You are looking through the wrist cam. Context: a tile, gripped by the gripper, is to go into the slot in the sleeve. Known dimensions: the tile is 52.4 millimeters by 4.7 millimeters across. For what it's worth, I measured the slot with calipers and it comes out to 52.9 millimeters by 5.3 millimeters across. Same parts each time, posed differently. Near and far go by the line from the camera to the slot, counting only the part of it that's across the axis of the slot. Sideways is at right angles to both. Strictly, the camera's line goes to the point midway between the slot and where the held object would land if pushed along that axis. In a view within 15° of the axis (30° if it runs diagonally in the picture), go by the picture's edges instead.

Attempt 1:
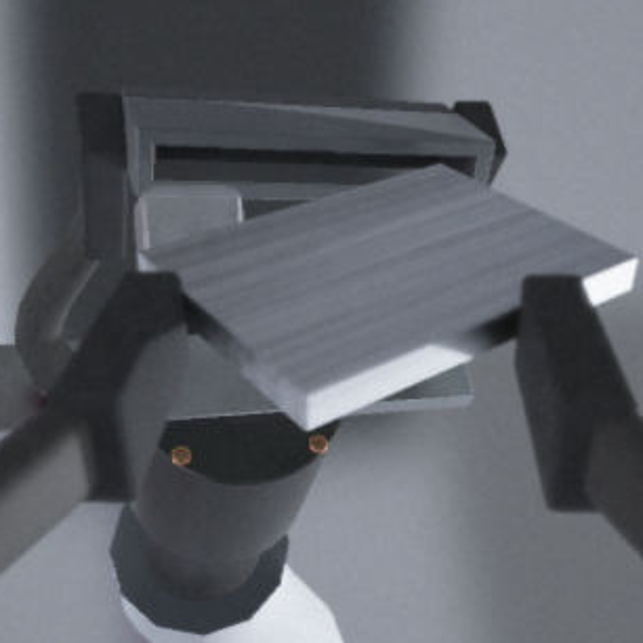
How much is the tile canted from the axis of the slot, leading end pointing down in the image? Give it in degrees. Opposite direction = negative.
-2.2
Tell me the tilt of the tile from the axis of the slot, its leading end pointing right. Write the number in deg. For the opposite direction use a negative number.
-19.7
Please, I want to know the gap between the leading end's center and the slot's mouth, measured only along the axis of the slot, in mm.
13 mm

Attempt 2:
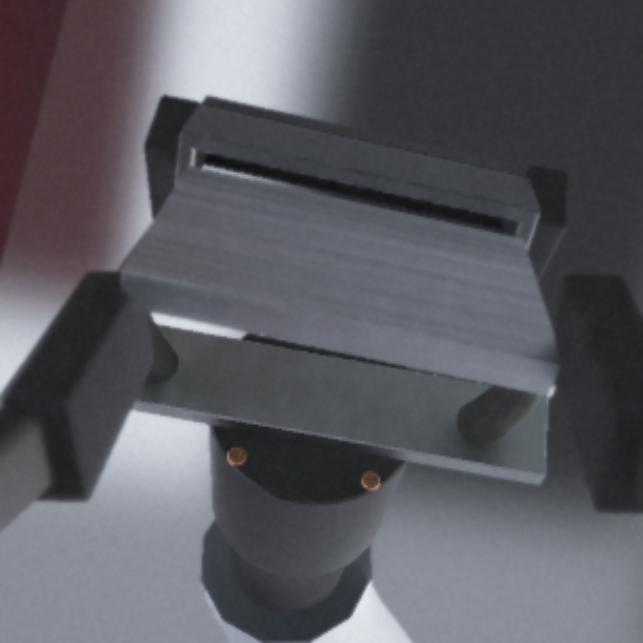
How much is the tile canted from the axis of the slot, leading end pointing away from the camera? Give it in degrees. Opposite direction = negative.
0.0
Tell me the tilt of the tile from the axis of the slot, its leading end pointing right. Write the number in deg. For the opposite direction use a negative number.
0.0
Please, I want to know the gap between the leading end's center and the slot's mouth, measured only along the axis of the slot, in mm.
6 mm

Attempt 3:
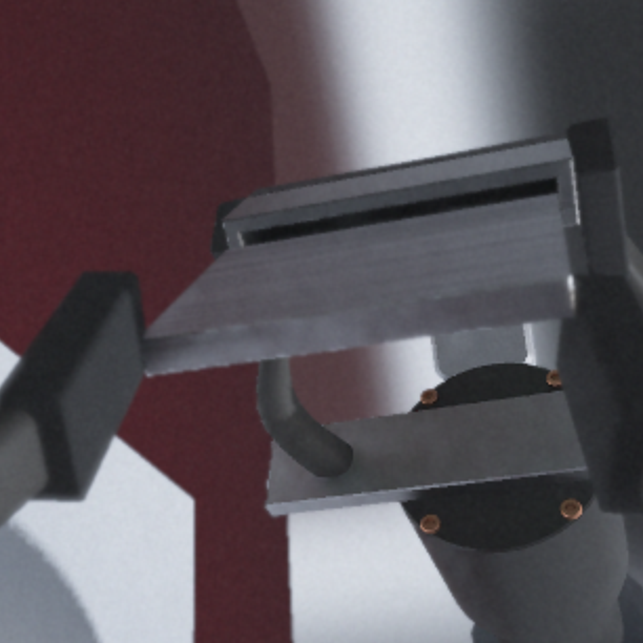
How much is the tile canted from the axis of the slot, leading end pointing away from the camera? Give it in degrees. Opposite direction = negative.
-0.1
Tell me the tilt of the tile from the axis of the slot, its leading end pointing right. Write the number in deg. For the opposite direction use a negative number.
0.0
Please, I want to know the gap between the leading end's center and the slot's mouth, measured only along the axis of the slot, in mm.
9 mm

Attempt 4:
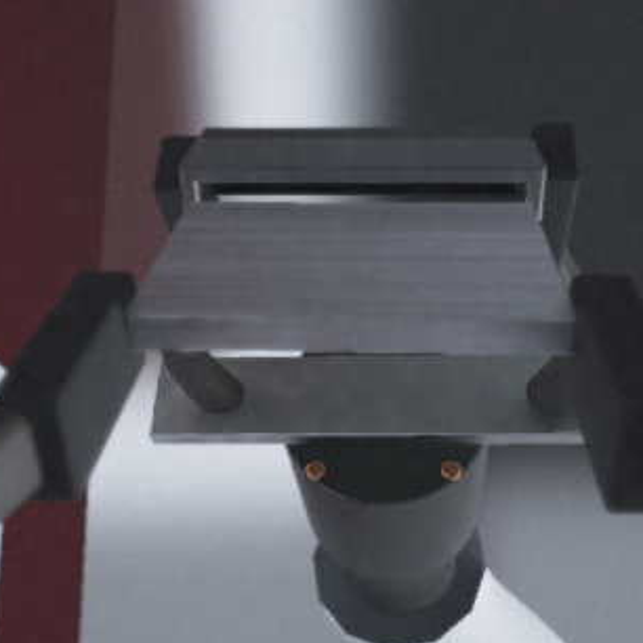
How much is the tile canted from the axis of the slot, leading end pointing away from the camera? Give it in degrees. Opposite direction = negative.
0.0
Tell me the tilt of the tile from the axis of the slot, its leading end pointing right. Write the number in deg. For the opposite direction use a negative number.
0.0
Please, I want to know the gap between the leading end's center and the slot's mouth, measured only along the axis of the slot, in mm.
8 mm

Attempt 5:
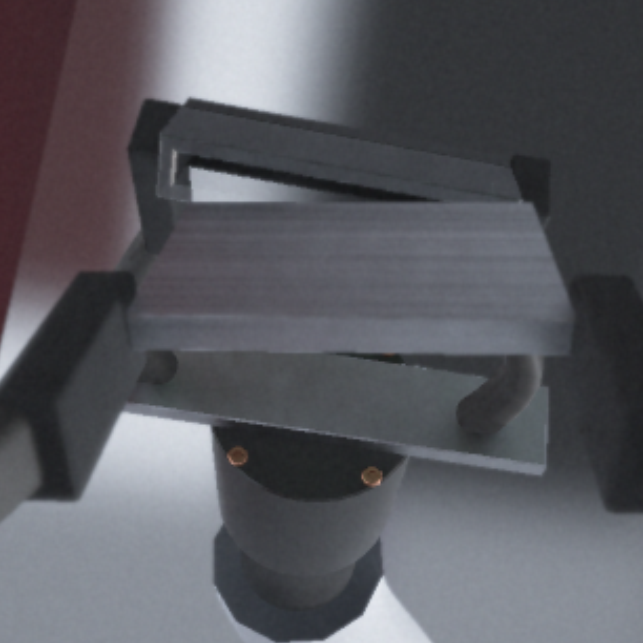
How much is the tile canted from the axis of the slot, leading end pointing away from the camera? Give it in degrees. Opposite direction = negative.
0.0
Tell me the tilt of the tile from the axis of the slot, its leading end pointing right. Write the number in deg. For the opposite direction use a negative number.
0.0
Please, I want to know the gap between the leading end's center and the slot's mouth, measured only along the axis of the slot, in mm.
7 mm

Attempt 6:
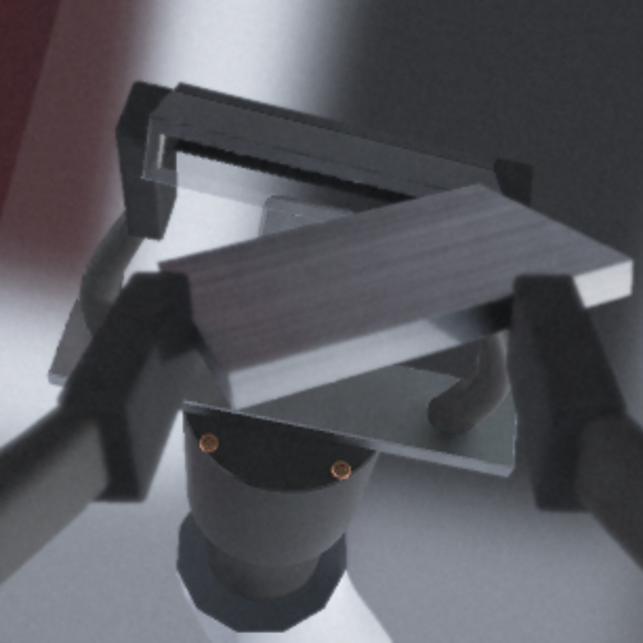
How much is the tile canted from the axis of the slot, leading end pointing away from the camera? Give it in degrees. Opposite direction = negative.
+8.7
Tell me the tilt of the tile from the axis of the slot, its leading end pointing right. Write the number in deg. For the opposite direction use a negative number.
-23.1
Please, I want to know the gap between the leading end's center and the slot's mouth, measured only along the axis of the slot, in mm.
12 mm

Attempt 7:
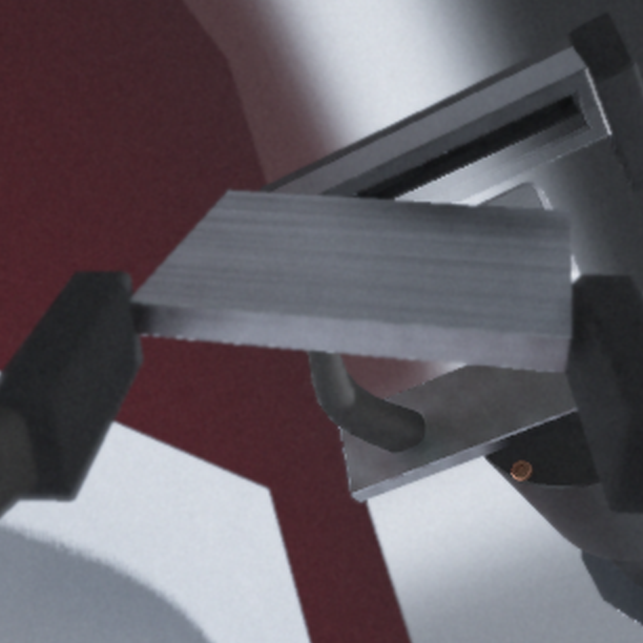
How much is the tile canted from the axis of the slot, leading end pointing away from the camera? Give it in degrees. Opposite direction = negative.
-2.4
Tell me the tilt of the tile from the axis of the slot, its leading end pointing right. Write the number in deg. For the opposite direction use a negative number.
+6.6
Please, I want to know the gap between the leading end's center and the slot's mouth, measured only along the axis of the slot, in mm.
3 mm

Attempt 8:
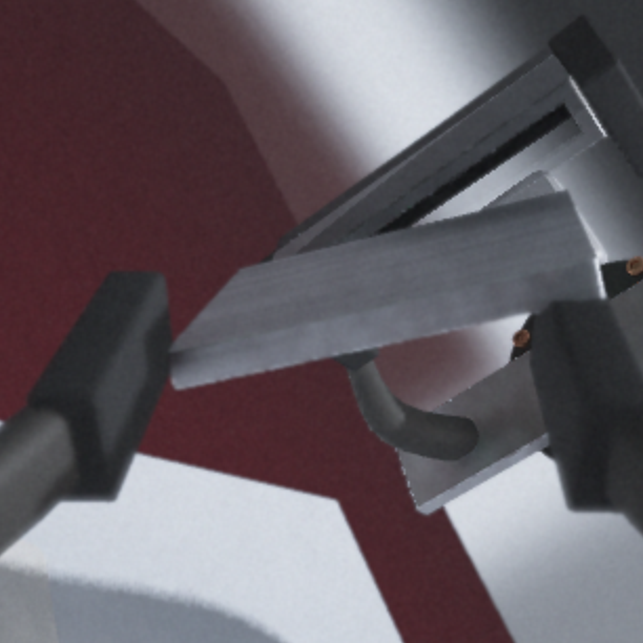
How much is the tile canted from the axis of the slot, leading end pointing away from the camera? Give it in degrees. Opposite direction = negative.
+8.3
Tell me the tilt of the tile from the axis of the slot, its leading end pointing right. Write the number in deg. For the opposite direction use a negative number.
+4.8
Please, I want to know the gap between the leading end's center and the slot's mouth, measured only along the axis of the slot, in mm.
4 mm
